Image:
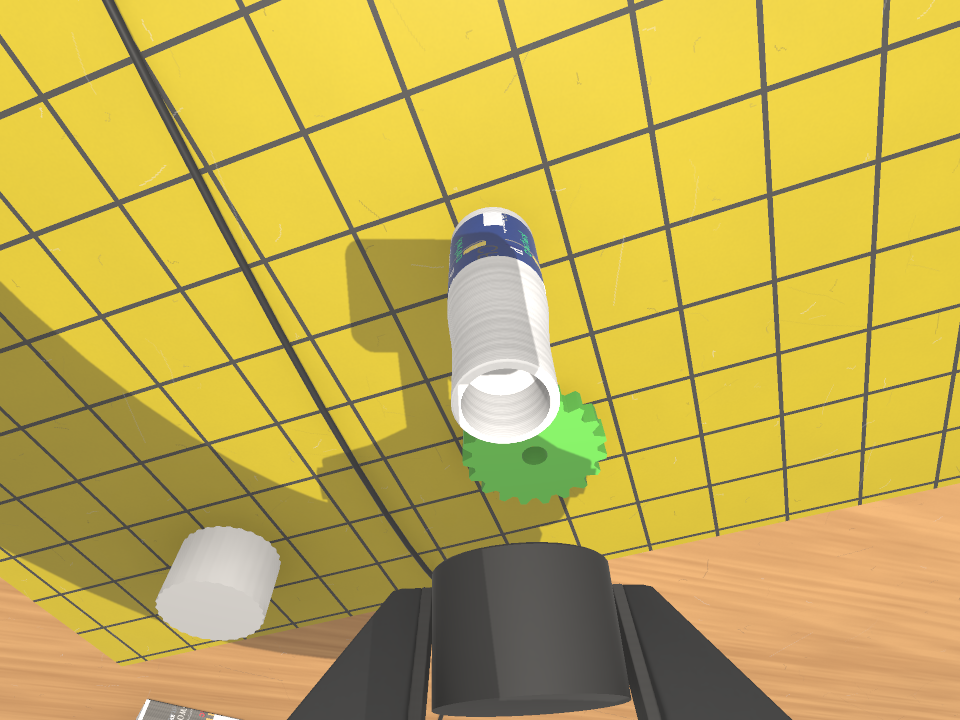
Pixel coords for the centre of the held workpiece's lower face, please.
(519,570)

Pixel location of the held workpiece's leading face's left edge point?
(432,576)

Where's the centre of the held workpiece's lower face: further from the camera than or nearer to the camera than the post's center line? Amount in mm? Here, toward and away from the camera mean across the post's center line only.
further, 0.5 mm

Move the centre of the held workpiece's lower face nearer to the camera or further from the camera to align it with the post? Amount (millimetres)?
nearer, 0.5 mm

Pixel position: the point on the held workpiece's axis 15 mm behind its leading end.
(530,694)

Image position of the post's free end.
(505,404)

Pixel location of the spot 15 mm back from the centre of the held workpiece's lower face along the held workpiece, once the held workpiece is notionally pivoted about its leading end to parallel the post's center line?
(529,681)

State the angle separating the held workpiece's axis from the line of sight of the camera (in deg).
74°

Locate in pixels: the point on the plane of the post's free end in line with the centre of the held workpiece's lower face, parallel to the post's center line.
(505,406)

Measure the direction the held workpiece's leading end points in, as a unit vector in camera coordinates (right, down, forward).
[-0.05, -0.81, 0.58]

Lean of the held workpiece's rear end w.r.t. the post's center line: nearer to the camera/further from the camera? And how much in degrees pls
further, 19°

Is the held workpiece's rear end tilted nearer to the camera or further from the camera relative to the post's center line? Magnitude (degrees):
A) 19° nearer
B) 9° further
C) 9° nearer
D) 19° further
D

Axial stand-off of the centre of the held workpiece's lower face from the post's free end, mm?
35.3 mm
